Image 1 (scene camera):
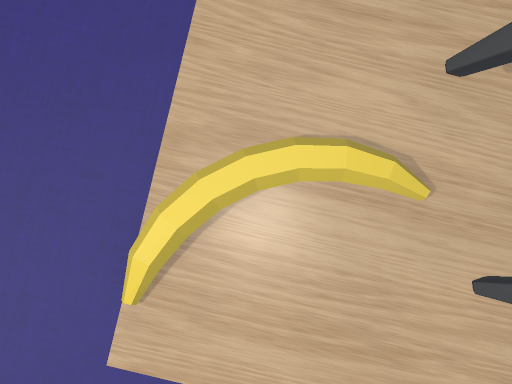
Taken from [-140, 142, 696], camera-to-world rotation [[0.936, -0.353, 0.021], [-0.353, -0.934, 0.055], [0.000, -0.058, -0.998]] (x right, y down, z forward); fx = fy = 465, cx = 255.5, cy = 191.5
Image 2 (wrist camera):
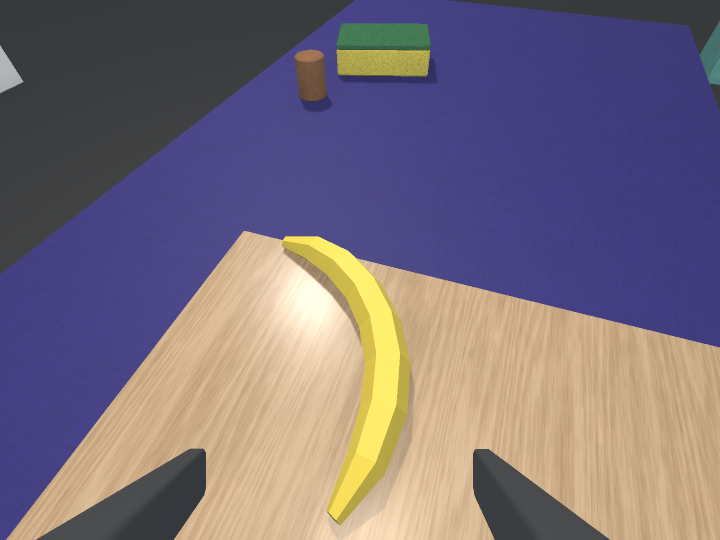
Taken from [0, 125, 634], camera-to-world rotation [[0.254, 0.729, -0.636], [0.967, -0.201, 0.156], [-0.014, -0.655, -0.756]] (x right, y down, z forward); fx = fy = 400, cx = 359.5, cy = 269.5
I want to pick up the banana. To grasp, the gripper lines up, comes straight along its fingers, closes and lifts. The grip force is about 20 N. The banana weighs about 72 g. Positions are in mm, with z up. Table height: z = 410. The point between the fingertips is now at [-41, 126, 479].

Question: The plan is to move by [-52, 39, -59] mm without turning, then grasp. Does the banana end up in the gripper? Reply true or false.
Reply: true

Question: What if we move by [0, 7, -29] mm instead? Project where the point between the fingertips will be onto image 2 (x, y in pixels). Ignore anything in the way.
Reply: [359, 484]

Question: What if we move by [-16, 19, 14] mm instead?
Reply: [376, 400]

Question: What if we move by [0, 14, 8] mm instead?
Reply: [376, 453]
